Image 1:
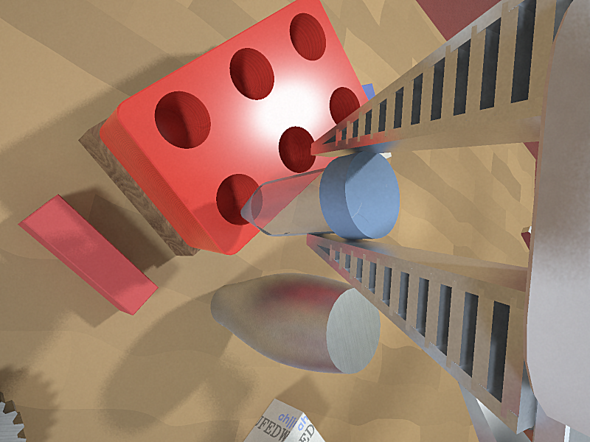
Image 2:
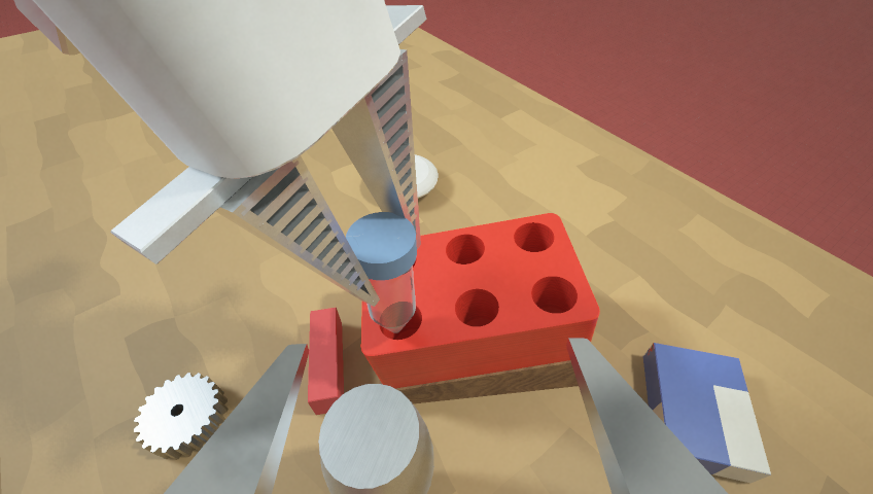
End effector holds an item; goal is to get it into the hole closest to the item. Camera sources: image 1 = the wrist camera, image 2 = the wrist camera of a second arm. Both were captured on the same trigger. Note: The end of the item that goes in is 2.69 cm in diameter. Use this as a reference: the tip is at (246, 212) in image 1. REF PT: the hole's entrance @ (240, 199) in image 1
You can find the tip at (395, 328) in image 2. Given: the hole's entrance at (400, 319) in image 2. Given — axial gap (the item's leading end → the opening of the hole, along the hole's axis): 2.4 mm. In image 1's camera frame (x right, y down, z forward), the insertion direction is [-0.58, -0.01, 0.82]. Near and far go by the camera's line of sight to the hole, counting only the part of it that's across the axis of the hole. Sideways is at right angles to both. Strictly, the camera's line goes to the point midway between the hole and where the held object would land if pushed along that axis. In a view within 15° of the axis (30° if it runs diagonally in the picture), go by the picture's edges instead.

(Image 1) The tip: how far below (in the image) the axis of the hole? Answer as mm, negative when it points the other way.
7

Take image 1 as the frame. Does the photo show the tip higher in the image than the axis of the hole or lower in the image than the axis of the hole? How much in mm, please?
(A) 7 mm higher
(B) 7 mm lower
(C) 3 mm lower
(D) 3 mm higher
B

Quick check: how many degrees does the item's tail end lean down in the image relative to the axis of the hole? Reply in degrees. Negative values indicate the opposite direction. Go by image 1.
-4

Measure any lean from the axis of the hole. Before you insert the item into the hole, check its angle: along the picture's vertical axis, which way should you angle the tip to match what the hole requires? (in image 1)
Up

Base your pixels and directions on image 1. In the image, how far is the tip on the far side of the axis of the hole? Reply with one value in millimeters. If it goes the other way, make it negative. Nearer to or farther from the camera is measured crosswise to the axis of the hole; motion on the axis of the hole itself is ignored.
2

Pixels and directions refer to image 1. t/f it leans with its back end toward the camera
false

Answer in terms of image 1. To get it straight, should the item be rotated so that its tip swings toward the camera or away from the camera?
Away from the camera
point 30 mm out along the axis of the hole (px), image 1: (269, 197)
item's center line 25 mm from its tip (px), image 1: (275, 208)
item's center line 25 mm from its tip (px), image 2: (392, 305)
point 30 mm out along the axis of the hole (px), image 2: (389, 293)
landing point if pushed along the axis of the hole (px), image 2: (396, 330)
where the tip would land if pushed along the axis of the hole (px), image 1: (243, 212)
